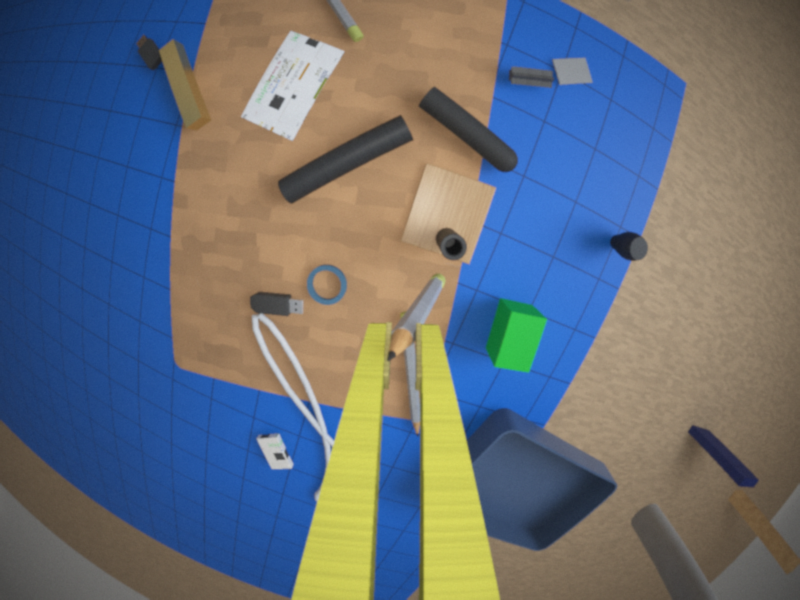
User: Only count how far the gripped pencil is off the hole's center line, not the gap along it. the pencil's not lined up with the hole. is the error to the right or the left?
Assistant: to the left
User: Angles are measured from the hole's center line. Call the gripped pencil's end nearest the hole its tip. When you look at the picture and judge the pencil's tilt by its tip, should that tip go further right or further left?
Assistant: The tip should go further left.
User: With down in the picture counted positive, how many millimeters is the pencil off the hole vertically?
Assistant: 21.4 mm
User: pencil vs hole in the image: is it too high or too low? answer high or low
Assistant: low
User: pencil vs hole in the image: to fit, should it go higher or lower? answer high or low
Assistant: high
